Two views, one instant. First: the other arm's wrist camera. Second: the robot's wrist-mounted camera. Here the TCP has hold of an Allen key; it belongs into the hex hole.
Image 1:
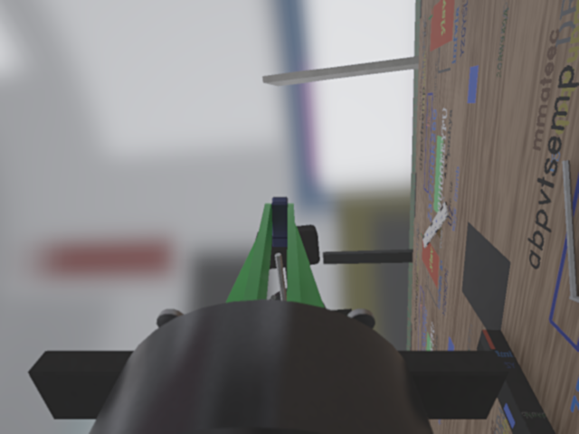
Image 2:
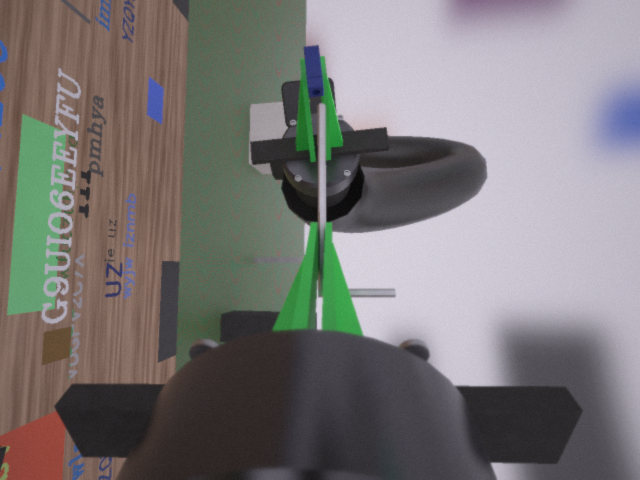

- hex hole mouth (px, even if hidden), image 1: [280, 243]
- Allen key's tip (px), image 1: [278, 254]
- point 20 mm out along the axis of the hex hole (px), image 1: [281, 274]
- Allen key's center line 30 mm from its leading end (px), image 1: [284, 300]
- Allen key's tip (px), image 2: [321, 105]
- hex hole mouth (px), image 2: [316, 92]
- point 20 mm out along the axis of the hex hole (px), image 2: [320, 130]
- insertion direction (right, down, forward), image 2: [-0.09, -0.95, 0.29]
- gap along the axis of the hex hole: 11 mm
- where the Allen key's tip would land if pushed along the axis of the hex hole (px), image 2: [319, 82]
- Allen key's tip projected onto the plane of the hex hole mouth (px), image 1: [277, 236]
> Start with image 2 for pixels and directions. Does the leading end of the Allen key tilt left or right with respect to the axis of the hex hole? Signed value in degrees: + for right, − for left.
5.7
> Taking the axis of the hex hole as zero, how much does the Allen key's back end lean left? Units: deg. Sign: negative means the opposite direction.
5.7
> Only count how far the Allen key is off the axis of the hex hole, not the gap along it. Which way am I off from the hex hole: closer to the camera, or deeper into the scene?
Closer to the camera.
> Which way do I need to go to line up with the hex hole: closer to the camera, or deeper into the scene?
Deeper into the scene.
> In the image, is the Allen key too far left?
No
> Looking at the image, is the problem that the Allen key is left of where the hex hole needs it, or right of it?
It's right of it.
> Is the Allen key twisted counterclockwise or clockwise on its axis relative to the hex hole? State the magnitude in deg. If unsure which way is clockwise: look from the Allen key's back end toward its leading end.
Unclear from this view: probably between 27.0 degrees clockwise and 20.0 degrees counterclockwise. I'd look again from closer, or from another side.
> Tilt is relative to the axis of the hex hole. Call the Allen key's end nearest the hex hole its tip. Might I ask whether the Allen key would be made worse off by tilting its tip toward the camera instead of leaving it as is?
Yes
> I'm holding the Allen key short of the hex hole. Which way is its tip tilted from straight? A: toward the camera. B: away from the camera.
A
